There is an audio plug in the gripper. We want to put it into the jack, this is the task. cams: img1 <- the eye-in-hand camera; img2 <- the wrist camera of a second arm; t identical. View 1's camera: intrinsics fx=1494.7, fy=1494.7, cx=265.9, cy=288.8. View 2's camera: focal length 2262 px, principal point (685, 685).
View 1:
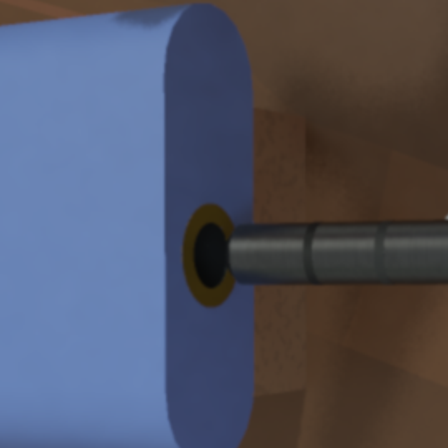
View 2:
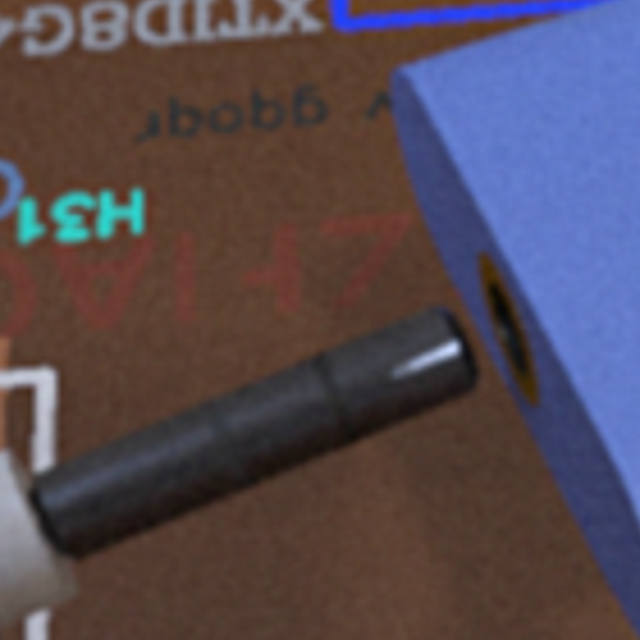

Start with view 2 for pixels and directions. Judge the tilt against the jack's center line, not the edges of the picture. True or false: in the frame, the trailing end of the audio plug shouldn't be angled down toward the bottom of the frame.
True
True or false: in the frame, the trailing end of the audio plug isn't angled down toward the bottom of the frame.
False
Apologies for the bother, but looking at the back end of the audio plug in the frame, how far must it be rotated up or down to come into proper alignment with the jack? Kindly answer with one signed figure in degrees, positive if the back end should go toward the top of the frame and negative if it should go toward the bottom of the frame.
+4°
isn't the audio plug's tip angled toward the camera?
yes
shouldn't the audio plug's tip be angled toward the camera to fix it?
no
